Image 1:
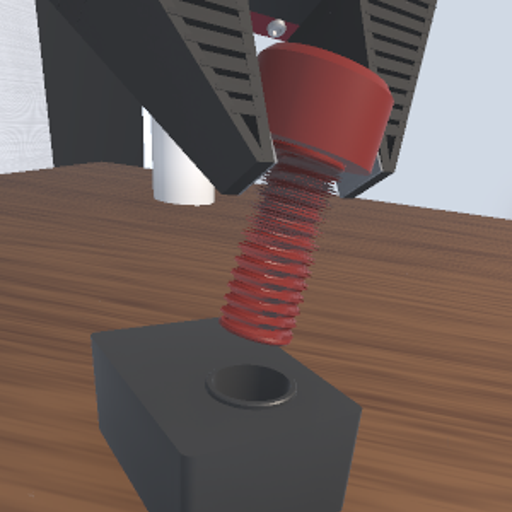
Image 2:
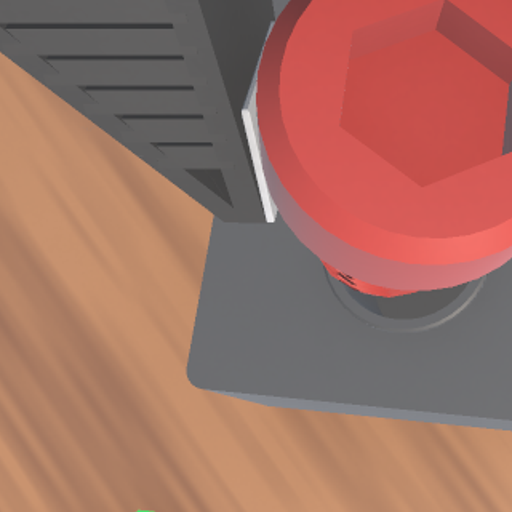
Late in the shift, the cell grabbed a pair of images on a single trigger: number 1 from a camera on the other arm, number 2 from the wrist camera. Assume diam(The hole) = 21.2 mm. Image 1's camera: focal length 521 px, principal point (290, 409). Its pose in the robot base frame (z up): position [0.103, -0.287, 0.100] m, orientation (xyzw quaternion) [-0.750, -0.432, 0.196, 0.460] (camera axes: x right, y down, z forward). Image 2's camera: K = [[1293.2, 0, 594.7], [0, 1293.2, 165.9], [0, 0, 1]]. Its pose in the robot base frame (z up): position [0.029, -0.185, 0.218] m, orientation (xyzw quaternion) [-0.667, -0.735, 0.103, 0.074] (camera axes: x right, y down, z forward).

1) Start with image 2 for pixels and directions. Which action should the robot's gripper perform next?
Swing the grasped fastener's back end 15 degrees left, pivoting on its tip. Then push it straight in.
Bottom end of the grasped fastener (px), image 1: (254, 332)
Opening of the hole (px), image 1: (251, 381)
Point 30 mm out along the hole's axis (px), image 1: (260, 271)
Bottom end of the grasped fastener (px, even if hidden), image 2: (386, 225)
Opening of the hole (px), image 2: (406, 246)
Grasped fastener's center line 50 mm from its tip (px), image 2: (422, 122)
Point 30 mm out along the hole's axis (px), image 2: (364, 199)
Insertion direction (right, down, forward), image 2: [0.03, 0.25, 0.97]
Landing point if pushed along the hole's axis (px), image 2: (404, 245)
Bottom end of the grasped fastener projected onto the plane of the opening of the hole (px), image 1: (250, 382)
